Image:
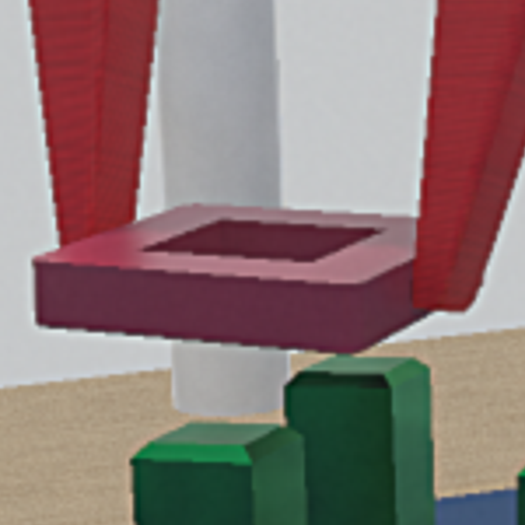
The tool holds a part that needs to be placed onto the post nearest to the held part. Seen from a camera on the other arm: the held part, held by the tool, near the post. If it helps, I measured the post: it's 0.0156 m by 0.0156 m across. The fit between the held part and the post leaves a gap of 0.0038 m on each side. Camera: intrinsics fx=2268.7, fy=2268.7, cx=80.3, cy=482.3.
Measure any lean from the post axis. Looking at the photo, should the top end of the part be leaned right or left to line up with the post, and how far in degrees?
Left, 2°

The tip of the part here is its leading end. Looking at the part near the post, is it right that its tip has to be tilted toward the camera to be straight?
Yes

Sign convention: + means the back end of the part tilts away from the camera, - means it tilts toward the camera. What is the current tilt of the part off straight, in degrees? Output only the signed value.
-4

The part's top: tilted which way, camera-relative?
Toward the camera.

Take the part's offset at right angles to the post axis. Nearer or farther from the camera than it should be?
farther

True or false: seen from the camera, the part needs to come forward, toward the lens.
True

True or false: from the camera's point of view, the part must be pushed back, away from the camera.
False

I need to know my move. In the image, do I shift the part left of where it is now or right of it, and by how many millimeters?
Left of it, 6.6 mm

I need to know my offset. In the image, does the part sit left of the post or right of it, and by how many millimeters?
Right of it, 6.6 mm
